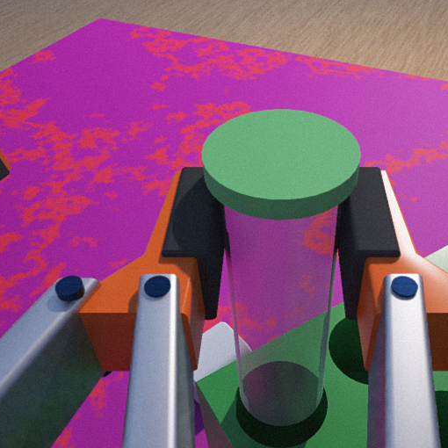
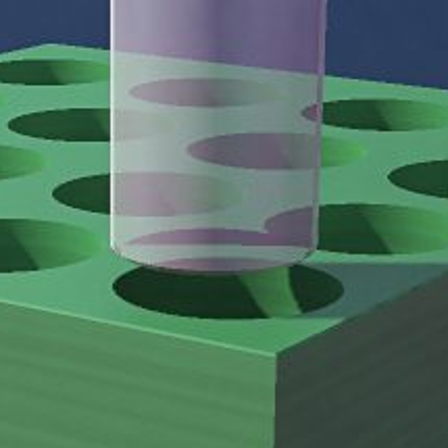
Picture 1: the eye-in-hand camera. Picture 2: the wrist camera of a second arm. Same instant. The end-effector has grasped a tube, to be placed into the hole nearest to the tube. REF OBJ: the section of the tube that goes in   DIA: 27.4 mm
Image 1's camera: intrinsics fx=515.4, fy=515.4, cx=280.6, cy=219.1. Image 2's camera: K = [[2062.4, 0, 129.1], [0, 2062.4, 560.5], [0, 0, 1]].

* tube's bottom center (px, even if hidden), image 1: (281,387)
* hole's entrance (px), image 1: (280,401)
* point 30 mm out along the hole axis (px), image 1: (280,349)
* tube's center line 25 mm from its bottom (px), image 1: (281,342)
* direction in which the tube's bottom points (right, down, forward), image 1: [0.00, 0.75, 0.67]
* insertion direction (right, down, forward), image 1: [0.00, 0.75, 0.67]
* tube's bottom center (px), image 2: (213,251)
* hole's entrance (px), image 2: (228,286)
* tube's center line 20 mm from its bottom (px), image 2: (216,99)
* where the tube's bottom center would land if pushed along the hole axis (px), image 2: (212,288)
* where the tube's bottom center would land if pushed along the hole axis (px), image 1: (281,395)
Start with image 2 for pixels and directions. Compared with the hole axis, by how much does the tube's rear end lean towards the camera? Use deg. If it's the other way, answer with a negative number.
0
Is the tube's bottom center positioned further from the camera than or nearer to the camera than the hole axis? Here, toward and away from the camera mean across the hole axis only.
nearer
